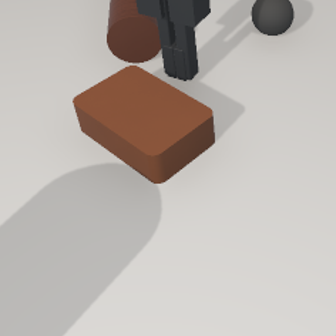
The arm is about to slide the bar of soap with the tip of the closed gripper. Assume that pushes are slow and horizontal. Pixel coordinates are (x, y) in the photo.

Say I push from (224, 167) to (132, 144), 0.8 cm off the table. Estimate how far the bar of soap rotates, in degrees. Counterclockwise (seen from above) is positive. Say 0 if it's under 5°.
-23
